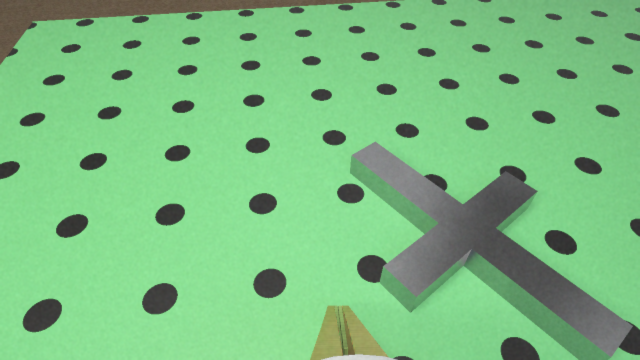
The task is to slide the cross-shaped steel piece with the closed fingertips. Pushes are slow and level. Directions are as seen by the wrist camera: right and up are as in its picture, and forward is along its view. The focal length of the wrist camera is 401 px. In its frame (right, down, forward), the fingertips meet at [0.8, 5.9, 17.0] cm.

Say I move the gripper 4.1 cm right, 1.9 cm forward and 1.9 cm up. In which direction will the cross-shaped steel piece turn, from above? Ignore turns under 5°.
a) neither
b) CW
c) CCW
a
